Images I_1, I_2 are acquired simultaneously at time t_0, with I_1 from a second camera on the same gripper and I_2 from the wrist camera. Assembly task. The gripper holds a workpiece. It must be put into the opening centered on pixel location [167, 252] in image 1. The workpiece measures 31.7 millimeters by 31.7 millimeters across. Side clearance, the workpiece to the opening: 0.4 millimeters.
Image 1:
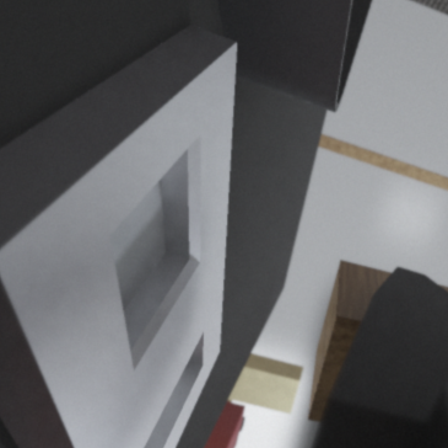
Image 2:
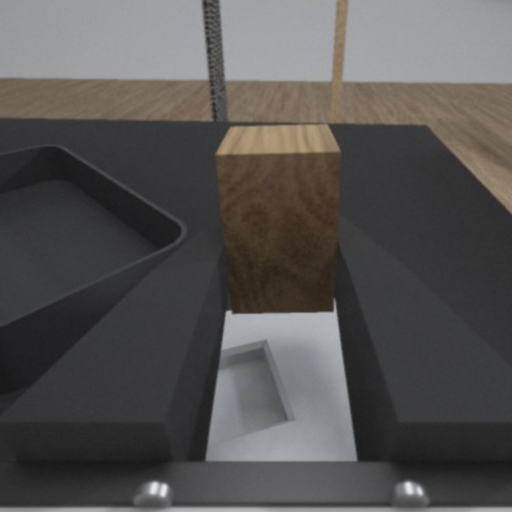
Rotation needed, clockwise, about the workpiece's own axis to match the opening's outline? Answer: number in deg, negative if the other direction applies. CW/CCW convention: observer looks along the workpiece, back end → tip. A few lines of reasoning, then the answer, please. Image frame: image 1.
Across its tip, its midline runs from (312, 381) to (338, 284)
Matched to the opening, that would run from (314, 369) to (337, 295)
So it's rolled about 17° clockwise
=> -17
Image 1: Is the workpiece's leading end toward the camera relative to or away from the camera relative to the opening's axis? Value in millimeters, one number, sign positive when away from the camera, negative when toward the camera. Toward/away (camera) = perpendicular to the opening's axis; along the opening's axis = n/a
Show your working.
Image 1: tip at (324, 335), opening at (167, 252)
Image 2: tip at (282, 283), opening at (231, 388)
Let g be the gap along the axis, d the offset away from image 1's camera, and s the offset downward in image 1
s ≈ 8.8 mm
In image 1 it looks 41.7 mm out along the axis: 0.95 g + 0.32 d - 0.01 s = 41.7
In image 2 it looks 20.9 mm across the axis (right is positive): 0.66 d + 0.75 s = 20.9
Solving: g = 36.7 mm, d = 21.7 mm
=> 21.7
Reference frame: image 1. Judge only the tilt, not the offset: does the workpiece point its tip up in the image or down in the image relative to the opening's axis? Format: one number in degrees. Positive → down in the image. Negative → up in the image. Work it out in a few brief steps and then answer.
Tip at (324, 335)
10 mm back along its center line: (360, 343)
If it were straight, that would be at (360, 345)
The difference has a component of 2.0 px up in the image
At about 3.67 px/mm, that's 2.0 / 3.67 = 0.5 mm
Its back end leans asin(0.5 / 10) = 3° that way, so its tip points down in the image
=> 3
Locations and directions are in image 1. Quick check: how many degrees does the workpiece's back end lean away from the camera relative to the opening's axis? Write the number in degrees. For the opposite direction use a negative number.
3
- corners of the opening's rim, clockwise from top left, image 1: (197, 146), (197, 261), (137, 358), (118, 238)
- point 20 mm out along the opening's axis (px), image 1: (261, 279)
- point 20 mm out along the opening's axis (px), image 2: (228, 349)
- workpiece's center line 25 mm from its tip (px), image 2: (280, 218)
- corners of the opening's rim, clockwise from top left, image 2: (182, 363), (263, 343), (288, 416), (190, 445)
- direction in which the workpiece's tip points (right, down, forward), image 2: [0.02, 0.90, 0.43]
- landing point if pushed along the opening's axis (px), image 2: (282, 356)
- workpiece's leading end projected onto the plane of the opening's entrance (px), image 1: (184, 297)
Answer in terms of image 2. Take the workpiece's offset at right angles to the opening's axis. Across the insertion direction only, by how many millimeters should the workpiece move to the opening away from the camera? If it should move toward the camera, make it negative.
-12.4 mm
